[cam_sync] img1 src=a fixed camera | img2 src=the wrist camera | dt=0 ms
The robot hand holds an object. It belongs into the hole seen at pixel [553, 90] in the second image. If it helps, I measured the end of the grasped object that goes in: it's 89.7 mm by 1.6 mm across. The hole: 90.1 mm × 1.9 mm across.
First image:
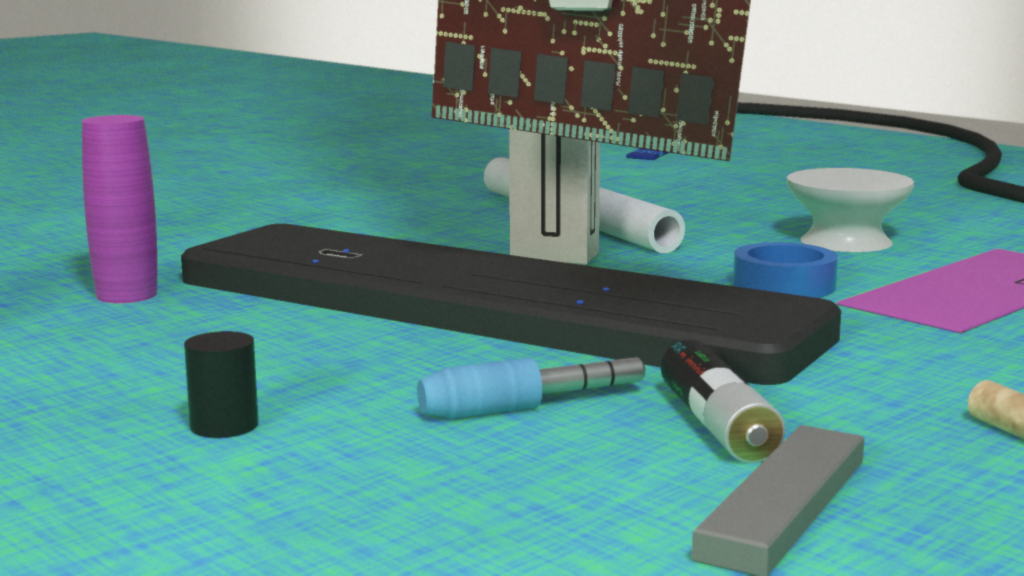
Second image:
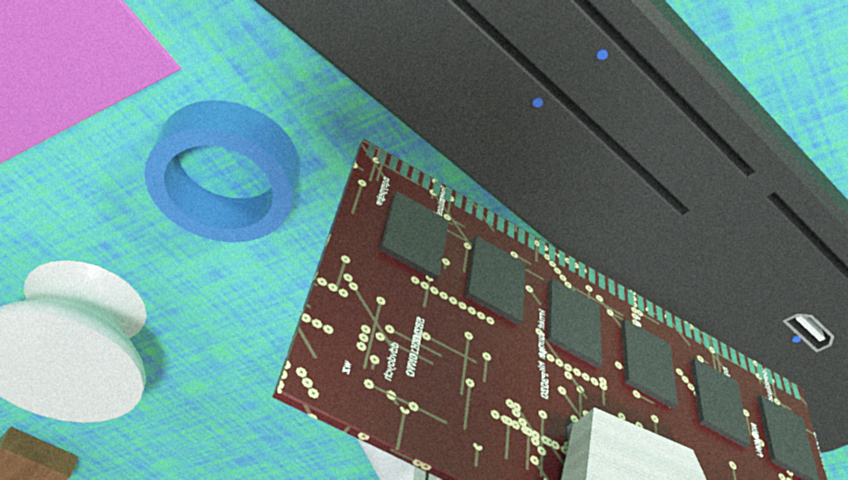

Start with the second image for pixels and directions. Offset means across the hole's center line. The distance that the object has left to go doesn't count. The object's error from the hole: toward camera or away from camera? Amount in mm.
Away from camera, 6.1 mm.

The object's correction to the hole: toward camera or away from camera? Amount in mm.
Toward camera, 6.1 mm.

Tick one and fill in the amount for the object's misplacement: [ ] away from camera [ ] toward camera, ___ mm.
Away from camera, 6.1 mm

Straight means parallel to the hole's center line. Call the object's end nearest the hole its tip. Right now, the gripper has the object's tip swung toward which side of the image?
Right

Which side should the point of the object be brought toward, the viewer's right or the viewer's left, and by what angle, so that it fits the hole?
The viewer's left, 2°

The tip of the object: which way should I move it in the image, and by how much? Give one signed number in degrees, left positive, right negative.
2°

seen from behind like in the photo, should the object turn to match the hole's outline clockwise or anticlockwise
clockwise

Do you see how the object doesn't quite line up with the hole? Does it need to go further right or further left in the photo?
It needs to go further left.

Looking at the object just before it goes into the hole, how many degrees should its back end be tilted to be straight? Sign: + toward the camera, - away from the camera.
-7°

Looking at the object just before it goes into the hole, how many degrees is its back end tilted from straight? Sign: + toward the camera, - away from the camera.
+7°

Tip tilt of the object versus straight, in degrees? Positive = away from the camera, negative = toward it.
+7°
